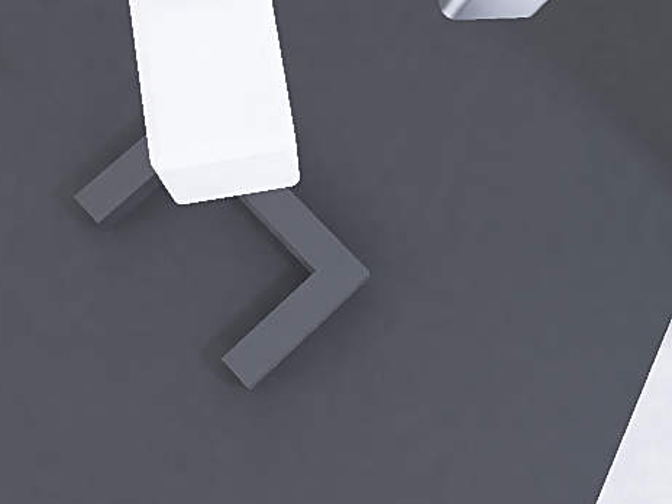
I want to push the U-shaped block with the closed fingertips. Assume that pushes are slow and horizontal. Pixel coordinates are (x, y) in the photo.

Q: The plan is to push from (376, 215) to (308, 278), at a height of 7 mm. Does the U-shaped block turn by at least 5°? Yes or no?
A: Yes
